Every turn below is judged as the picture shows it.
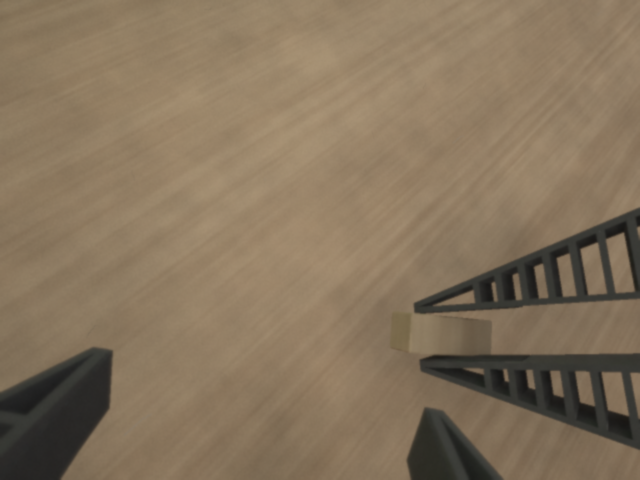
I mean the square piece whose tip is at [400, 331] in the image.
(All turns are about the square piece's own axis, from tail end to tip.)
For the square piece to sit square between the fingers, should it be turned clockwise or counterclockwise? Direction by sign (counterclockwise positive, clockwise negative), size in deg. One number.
5
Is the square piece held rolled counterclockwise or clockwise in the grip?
Clockwise
